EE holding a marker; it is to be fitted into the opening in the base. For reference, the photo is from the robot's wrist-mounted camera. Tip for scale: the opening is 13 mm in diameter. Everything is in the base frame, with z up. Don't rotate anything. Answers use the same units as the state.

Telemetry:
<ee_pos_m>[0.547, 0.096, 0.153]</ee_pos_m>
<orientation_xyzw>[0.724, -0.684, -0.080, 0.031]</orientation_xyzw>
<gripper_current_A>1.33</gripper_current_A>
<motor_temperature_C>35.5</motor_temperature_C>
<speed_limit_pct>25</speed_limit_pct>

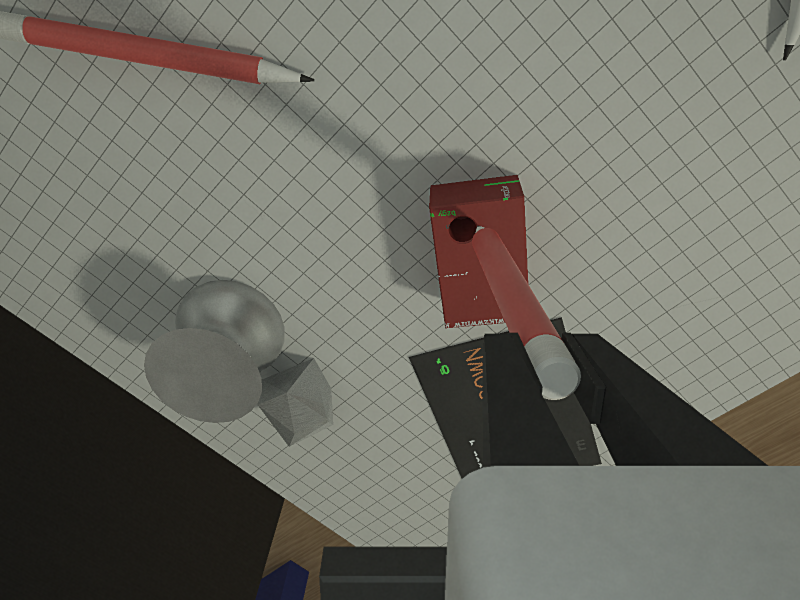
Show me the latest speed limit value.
25%
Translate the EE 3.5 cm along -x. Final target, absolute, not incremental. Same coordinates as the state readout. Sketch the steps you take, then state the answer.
Now at [0.547, 0.096, 0.153]
Move by [-0.035, 0.000, 0.000]
x: 0.547 - 0.035 = 0.512
y: 0.096 + 0.000 = 0.096
z: 0.153 + 0.000 = 0.153
=> [0.512, 0.096, 0.153]
